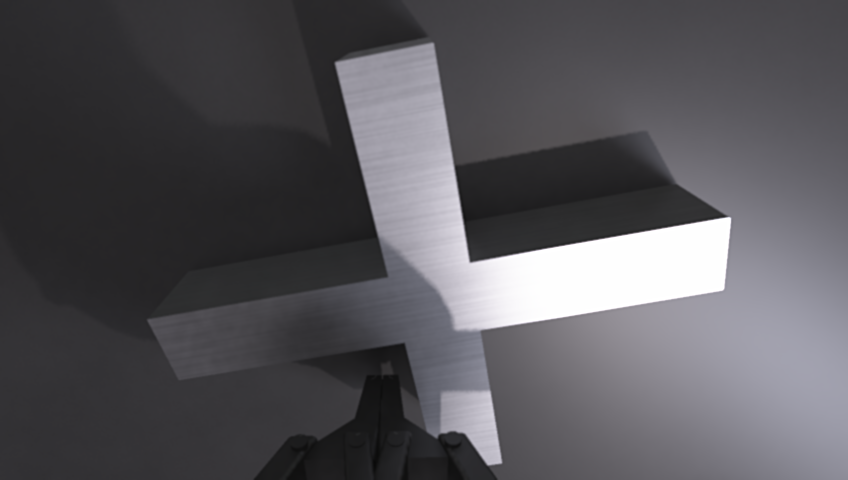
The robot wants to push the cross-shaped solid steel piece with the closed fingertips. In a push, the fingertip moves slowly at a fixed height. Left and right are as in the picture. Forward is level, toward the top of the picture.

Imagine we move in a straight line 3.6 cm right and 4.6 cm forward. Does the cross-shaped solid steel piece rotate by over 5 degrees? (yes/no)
yes

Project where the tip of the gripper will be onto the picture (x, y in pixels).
(503, 280)

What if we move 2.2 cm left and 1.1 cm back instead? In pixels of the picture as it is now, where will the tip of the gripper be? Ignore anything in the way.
(321, 429)

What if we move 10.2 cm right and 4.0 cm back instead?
(664, 479)
